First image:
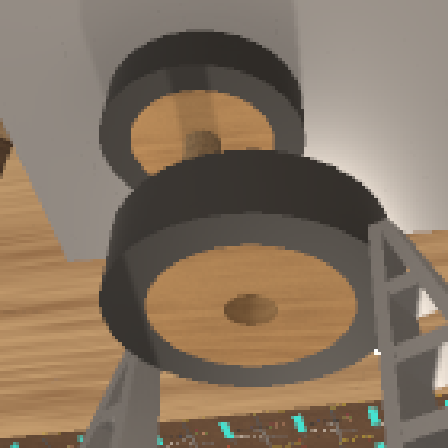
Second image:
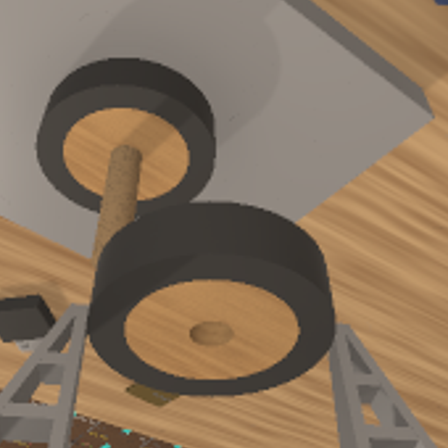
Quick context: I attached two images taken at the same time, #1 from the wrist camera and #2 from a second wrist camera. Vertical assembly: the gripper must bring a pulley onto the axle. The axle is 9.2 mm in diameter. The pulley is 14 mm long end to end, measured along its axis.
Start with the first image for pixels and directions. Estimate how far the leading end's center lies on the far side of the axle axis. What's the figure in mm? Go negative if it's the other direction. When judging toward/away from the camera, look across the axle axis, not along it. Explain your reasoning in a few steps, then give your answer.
The first image: leading end at [251, 243], axle at [192, 272]
The second image: leading end at [211, 278], axle at [109, 262]
Let g be the gap along the axis, d the offset away from the first image's camera, and s the offset to the right in the first image
s ≈ 11.5 mm
In the first image it looks -5.8 mm out along the axis: 0.82 g + 0.57 d - 0.02 s = -5.8
In the second image it looks 23.3 mm across the axis (right is positive): -0.63 d + 0.78 s = 23.3
Solving: g = 9.0 mm, d = -22.7 mm
Answer: -22.7

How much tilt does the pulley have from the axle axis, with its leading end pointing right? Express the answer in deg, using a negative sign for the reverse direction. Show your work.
Leading end at [251, 243]
10 mm back along its center line: [251, 289]
If it were straight, that would be at [251, 289]
The difference has a component of 0.0 px right
At about 5.62 px/mm, that's 0.0 / 5.62 = 0.0 mm
Its tail end leans asin(0.0 / 10) = 0° that way
Answer: 0
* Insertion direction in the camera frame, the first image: [0.00, -0.61, 0.79]
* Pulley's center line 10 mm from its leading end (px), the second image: [211, 316]
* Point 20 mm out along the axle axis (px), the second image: [98, 336]
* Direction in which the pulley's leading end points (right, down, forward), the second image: [0.00, -0.61, 0.79]
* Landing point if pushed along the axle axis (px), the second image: [211, 247]
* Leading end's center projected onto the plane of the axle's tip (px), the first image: [251, 205]
